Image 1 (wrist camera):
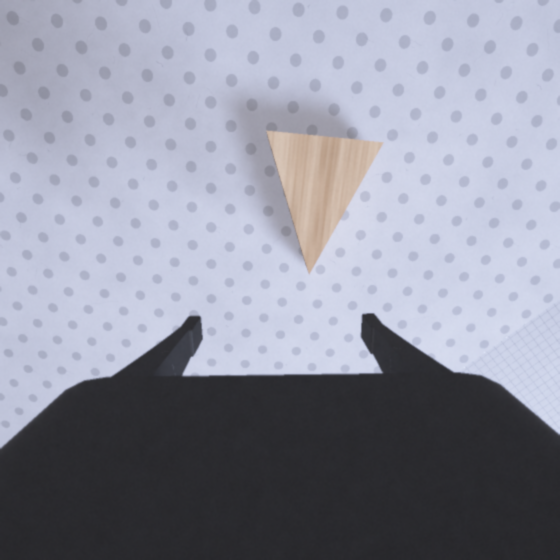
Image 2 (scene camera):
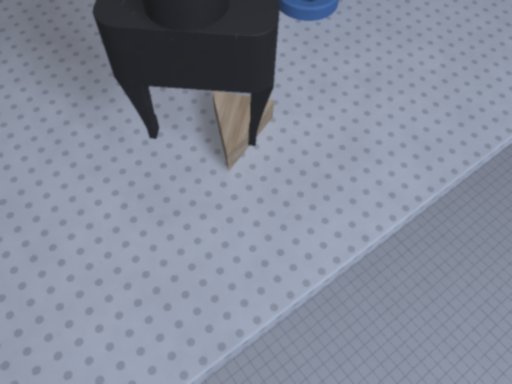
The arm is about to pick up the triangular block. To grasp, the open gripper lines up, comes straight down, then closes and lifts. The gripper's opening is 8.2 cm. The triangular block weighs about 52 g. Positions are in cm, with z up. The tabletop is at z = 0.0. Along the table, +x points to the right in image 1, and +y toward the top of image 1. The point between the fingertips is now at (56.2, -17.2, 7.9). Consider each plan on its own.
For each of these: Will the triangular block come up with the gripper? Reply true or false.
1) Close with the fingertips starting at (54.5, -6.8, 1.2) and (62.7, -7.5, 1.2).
true
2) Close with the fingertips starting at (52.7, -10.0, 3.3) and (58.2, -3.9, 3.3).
false
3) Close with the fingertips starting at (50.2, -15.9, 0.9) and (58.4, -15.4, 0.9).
false
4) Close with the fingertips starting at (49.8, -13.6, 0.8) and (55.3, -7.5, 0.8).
false
